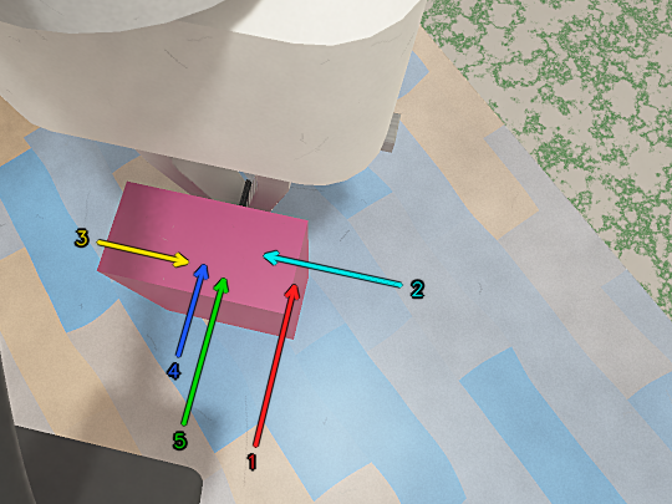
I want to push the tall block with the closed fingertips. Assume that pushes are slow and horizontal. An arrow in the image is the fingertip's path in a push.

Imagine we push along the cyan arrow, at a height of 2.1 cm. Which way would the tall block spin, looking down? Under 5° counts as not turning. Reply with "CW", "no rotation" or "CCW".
CCW
